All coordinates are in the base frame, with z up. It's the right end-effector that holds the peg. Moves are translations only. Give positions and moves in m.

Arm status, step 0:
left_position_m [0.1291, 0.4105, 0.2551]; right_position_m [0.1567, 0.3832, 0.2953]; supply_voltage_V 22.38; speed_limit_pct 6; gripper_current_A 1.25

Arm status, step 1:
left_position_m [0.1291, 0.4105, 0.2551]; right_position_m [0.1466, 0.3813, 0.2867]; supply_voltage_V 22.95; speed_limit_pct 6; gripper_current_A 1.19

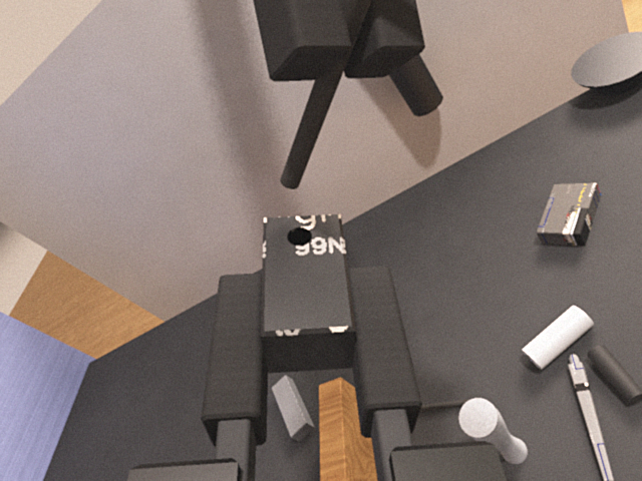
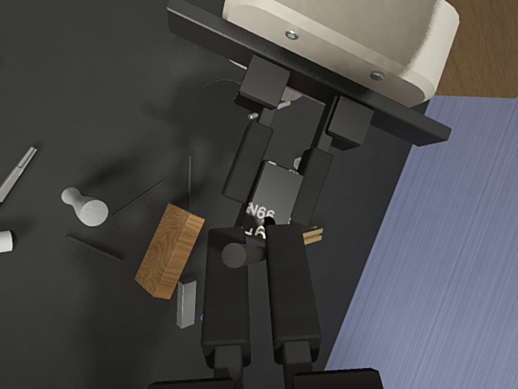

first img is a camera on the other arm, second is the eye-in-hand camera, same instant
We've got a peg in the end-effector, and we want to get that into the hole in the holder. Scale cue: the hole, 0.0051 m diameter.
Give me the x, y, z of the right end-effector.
[0.1466, 0.3813, 0.2867]
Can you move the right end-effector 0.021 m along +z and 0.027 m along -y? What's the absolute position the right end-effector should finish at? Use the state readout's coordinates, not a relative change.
[0.1466, 0.3543, 0.3077]
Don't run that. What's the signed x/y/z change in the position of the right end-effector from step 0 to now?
[-0.0101, -0.0019, -0.0086]
